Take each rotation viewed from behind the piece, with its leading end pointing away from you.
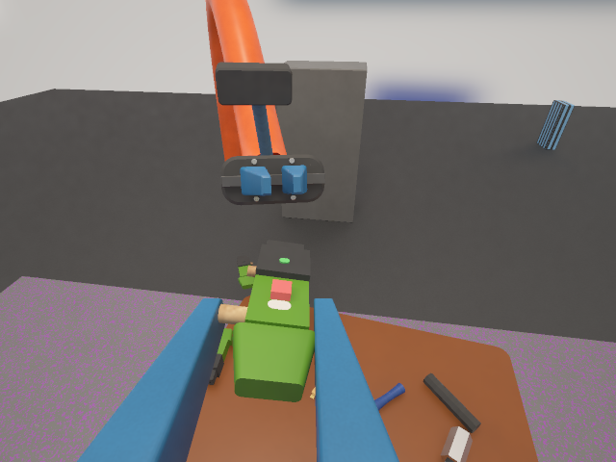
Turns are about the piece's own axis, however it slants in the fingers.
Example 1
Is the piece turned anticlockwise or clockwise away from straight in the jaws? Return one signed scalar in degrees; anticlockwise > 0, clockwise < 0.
-9.0
